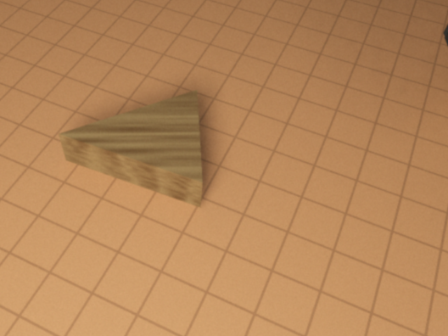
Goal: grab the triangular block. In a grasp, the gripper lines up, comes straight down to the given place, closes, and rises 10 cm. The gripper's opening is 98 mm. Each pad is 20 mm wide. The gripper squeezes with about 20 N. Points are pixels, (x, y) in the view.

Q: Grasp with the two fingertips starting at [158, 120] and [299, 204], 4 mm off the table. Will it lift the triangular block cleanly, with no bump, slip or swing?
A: No.
